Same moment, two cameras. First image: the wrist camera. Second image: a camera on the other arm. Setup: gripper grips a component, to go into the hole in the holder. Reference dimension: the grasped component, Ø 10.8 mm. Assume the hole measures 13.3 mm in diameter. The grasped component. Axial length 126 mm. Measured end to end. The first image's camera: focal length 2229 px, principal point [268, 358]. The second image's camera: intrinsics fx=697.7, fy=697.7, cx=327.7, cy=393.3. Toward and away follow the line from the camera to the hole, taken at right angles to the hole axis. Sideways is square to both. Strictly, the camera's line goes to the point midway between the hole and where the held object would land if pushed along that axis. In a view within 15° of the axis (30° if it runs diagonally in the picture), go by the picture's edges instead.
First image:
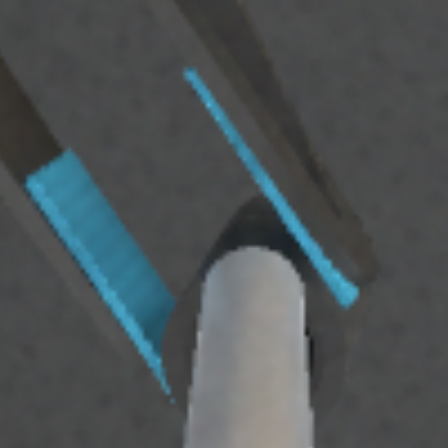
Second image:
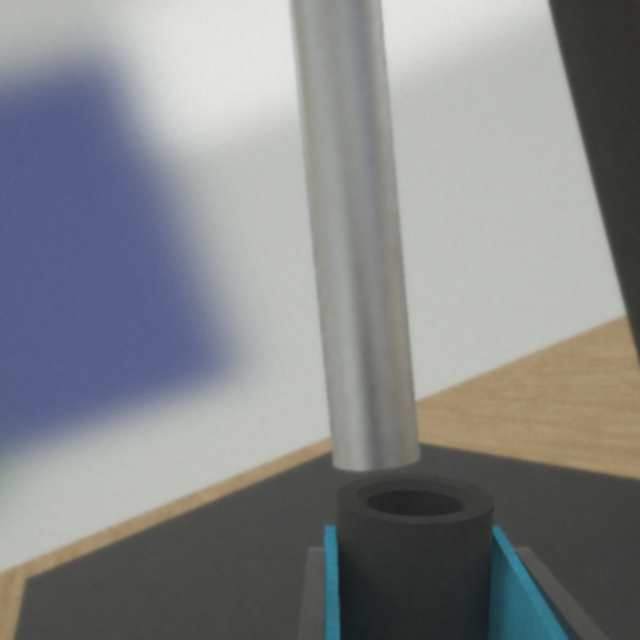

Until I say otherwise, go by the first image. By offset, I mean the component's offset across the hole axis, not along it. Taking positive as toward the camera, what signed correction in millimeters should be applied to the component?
-8 mm

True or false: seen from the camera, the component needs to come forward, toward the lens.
False

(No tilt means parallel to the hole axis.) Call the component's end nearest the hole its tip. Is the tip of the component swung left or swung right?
It's swung left.

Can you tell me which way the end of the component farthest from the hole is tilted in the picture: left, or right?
Right

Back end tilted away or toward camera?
toward

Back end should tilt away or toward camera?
away

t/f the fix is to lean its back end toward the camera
false
